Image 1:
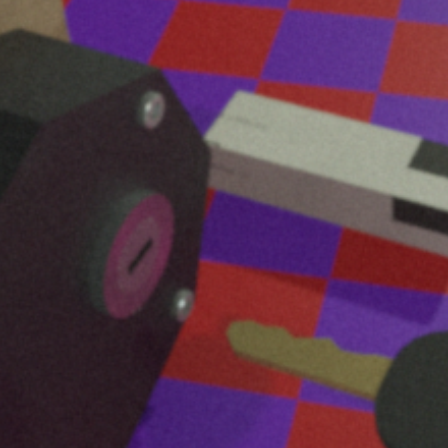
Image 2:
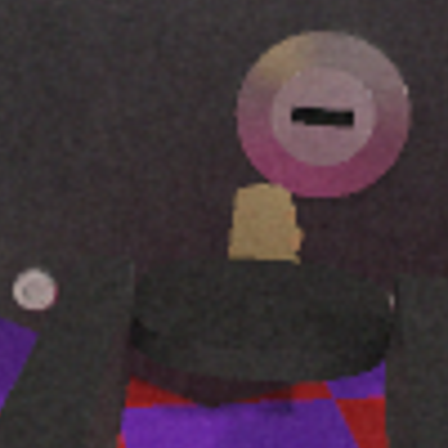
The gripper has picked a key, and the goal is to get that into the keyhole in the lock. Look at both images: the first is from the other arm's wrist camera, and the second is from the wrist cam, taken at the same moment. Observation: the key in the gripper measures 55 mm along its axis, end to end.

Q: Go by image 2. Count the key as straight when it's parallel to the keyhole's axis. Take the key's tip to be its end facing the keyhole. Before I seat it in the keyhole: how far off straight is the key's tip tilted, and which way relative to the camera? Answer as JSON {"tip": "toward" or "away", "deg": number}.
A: {"tip": "away", "deg": 5}
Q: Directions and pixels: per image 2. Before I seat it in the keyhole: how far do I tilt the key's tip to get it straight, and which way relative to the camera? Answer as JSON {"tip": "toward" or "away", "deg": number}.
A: {"tip": "toward", "deg": 5}
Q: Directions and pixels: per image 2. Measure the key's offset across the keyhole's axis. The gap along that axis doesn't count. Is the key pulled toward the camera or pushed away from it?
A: pushed
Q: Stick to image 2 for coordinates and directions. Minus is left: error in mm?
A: -6.7 mm
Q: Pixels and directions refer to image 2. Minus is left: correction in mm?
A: 6.7 mm
